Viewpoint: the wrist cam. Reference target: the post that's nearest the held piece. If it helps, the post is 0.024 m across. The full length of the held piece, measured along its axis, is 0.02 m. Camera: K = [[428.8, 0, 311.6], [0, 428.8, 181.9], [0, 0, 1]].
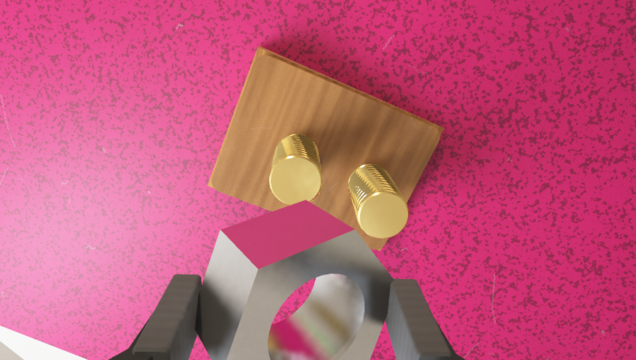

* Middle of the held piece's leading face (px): (275, 281)
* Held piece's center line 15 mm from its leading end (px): (306, 313)
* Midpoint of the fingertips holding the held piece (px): (295, 299)
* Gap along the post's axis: 82.6 mm
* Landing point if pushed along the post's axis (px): (287, 179)
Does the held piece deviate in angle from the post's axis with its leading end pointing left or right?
Left
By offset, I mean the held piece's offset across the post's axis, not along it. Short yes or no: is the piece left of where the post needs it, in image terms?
Yes
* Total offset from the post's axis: 3.8 mm
